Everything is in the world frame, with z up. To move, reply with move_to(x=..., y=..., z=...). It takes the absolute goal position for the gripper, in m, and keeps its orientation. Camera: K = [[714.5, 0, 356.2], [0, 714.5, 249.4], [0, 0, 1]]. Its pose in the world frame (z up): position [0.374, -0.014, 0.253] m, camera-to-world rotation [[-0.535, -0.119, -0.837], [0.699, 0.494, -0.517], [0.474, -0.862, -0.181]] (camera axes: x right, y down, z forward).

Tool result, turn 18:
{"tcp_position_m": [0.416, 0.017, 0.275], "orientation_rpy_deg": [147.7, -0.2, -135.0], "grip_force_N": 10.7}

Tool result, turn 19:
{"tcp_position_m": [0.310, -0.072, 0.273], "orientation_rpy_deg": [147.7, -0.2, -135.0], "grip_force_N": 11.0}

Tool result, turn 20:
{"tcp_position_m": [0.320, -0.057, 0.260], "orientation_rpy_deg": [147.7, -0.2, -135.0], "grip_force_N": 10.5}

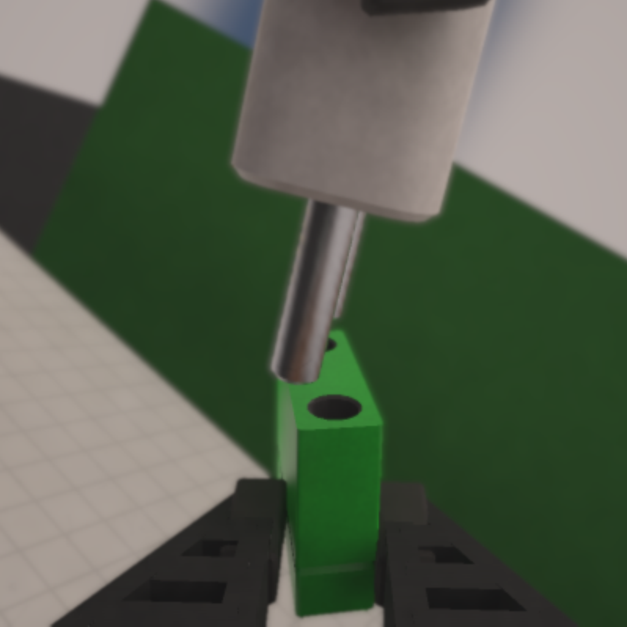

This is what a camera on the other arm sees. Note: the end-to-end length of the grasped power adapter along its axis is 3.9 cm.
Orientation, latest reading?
[147.7, -0.2, -135.0]

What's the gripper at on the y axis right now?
-0.057

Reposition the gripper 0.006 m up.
move_to(x=0.320, y=-0.057, z=0.266)

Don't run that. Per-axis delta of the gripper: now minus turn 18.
[-0.096, -0.074, -0.015]
